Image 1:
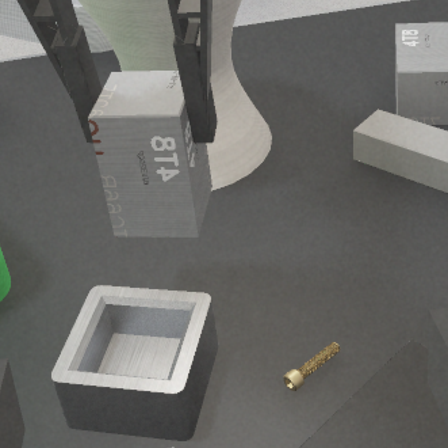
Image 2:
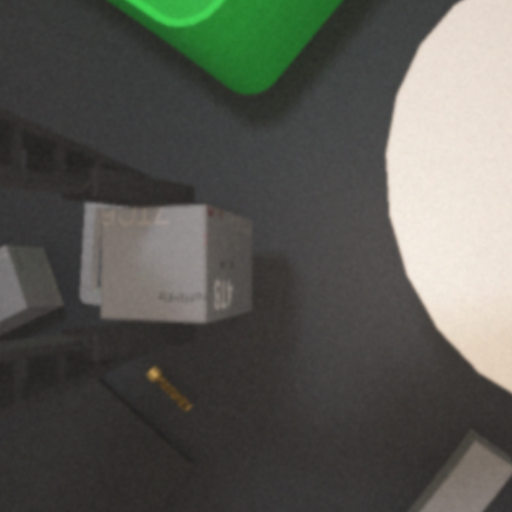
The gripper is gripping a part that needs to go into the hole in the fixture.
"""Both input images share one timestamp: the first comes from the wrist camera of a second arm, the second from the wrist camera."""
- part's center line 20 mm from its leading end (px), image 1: (156, 164)
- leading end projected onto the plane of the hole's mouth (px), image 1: (173, 255)
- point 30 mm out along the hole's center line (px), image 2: (90, 249)
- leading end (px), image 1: (165, 211)
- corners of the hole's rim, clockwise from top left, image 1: (104, 299), (189, 306), (166, 375), (75, 366)
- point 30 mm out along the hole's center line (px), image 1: (117, 266)
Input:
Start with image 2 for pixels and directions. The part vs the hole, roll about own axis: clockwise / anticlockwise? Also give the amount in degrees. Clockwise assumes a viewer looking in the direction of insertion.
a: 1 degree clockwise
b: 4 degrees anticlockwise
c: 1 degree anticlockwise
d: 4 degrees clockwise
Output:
b
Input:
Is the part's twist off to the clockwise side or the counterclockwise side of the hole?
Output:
counterclockwise
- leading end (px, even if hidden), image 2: (209, 265)
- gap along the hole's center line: 20.2 mm
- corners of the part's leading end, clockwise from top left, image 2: (170, 224), (250, 222), (250, 309), (169, 307)
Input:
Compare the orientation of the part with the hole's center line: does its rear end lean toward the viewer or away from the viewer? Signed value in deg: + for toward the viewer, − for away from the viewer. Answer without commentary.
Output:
1
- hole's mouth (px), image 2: (130, 251)
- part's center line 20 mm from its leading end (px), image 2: (188, 265)
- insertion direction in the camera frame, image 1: [0.11, 0.80, 0.59]
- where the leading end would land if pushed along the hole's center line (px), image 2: (227, 266)
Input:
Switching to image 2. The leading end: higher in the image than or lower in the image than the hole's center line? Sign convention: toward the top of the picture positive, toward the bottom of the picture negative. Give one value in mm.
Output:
-3.5
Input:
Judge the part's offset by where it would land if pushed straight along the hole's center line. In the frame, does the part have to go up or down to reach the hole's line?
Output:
It has to go up in the frame.
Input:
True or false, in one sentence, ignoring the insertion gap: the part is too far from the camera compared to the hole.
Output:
False, it is not too far from the camera.
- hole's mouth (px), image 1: (133, 335)
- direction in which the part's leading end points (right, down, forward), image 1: [0.11, 0.81, 0.57]
